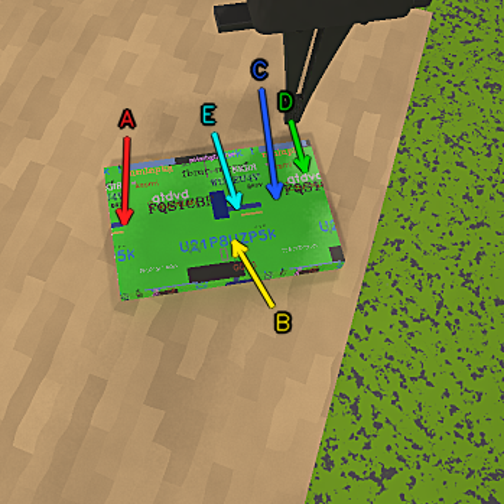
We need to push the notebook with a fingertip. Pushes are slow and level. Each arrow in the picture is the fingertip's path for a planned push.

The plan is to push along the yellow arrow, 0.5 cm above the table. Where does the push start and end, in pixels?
From [272, 305] to [234, 242]

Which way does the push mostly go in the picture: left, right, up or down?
up

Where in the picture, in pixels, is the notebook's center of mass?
[219, 216]

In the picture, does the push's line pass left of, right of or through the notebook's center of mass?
Through it

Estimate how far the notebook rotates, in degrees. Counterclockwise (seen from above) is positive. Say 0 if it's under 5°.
0
